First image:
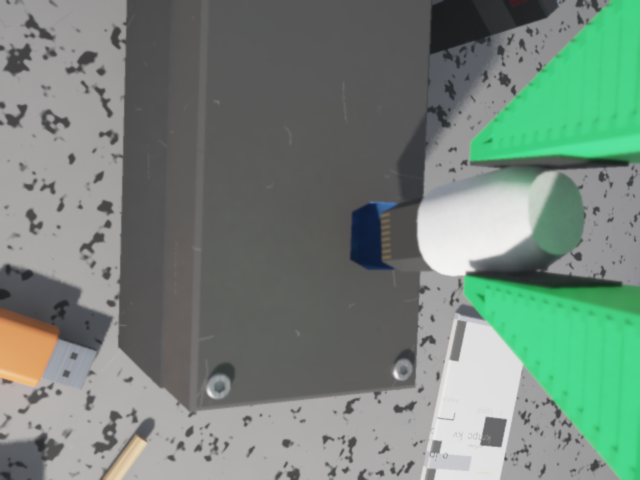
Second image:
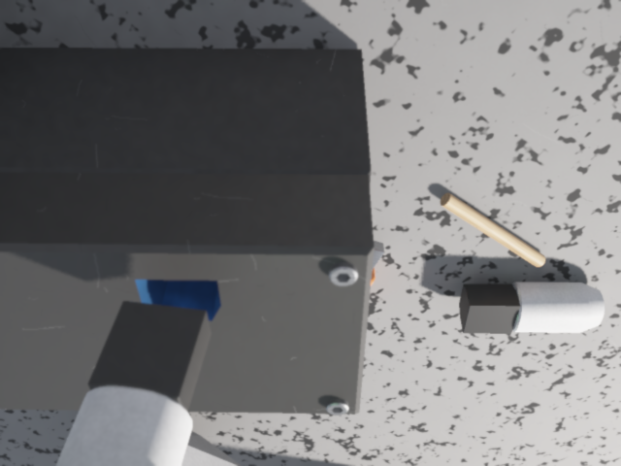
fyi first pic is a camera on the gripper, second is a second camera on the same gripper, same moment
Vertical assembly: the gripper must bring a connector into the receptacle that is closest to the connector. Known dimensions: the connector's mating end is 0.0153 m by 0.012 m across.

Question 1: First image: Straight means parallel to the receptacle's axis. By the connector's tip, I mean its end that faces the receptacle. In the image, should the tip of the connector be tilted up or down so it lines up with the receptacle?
up
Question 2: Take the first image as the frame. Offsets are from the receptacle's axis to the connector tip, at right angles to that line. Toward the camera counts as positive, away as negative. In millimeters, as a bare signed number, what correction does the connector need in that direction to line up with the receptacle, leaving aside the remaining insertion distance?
3
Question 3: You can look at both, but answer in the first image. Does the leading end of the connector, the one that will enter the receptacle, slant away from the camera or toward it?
away
